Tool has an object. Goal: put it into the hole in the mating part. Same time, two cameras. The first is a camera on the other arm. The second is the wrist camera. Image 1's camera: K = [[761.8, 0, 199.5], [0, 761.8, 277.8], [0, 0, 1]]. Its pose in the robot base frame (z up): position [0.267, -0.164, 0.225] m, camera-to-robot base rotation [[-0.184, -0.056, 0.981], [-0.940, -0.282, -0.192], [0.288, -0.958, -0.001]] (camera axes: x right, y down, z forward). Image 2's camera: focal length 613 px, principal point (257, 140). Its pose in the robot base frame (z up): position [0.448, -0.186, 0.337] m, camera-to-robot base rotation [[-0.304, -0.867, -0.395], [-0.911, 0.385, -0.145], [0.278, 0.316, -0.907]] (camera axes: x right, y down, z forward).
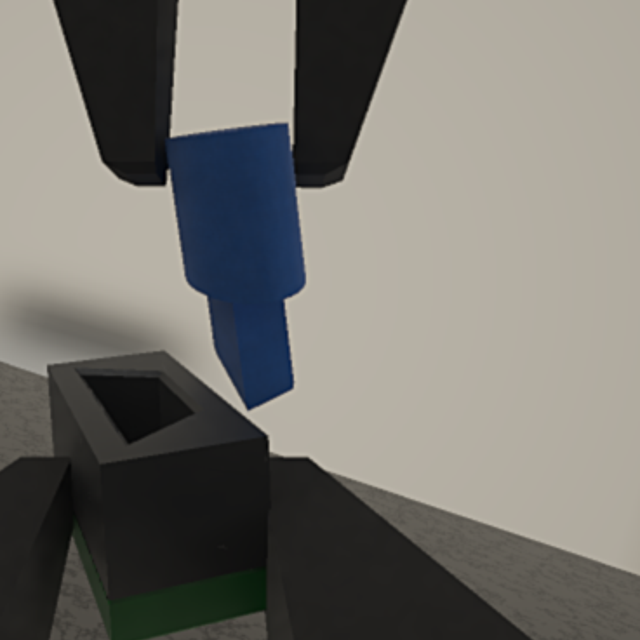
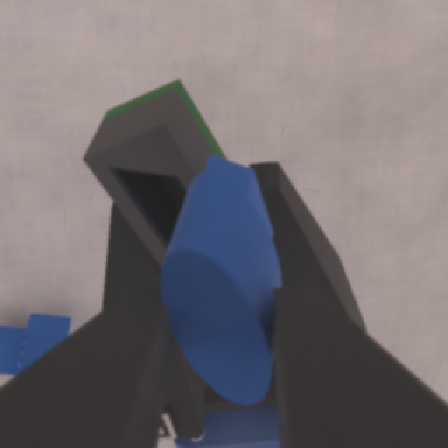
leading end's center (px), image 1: (254, 375)
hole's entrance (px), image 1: (139, 394)
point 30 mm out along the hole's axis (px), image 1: (128, 193)
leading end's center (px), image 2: (246, 201)
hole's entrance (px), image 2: (175, 219)
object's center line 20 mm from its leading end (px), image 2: (233, 263)
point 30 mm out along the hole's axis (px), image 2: (153, 315)
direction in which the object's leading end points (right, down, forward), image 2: [0.12, -0.55, 0.83]
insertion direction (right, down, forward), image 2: [0.03, -0.51, 0.86]
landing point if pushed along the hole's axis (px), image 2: (246, 199)
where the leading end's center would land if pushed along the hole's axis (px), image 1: (255, 381)
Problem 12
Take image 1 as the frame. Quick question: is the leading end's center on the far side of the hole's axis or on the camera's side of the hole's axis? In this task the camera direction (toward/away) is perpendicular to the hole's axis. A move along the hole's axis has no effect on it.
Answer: far side
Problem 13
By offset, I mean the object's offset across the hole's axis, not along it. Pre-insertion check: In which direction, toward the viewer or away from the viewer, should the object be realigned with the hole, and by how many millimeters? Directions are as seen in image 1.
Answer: Toward the viewer, 4.0 mm
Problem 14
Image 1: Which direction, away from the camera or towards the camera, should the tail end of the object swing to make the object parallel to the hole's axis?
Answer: away
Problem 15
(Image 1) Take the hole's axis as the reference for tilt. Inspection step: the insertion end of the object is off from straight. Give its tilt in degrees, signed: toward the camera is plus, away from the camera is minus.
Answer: -2°
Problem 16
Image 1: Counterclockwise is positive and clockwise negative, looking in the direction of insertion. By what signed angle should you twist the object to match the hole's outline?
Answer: +11°
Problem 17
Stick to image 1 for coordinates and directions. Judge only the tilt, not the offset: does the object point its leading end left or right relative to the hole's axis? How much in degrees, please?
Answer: 6° right
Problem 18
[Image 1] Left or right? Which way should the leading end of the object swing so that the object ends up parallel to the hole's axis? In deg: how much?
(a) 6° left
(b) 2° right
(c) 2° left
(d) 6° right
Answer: a
